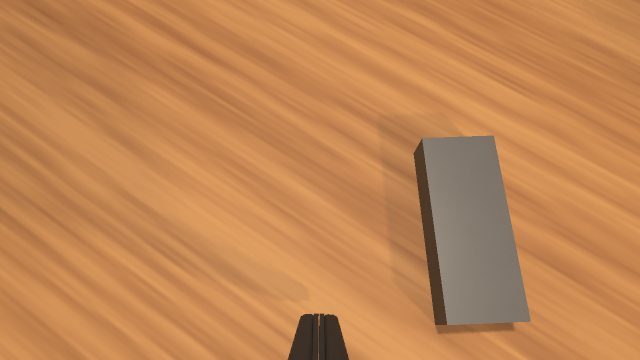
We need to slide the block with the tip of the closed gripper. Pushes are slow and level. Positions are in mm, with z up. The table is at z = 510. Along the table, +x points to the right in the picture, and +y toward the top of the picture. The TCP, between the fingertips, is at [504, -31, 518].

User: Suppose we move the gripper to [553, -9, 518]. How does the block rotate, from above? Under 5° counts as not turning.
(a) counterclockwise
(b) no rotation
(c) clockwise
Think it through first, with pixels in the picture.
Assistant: The push goes from [319, 318] to [464, 253].
In the picture, it goes mostly right.
The center of mass is at [465, 227].
The push's line passes below the center of mass.
Pushing right, below the center of mass, turns it counterclockwise.
Answer: a
